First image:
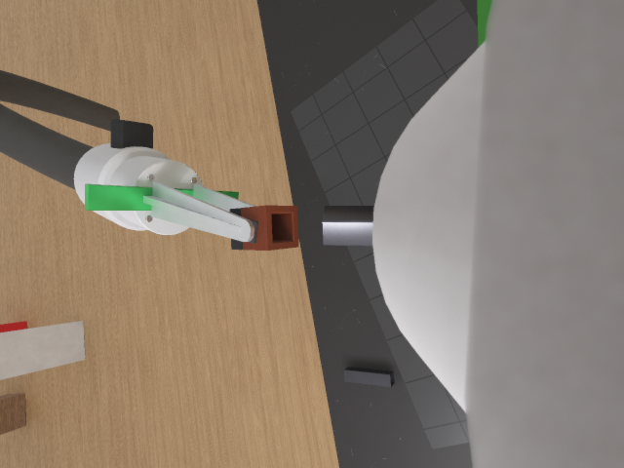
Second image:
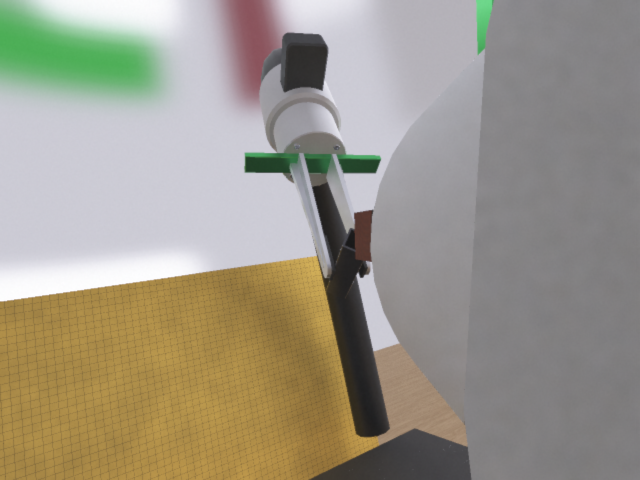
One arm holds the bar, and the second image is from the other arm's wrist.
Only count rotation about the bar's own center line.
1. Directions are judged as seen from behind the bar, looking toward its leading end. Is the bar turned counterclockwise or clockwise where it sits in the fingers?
counterclockwise
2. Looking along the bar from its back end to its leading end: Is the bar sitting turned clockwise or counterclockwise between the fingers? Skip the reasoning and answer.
counterclockwise
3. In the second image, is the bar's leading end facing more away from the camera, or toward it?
toward
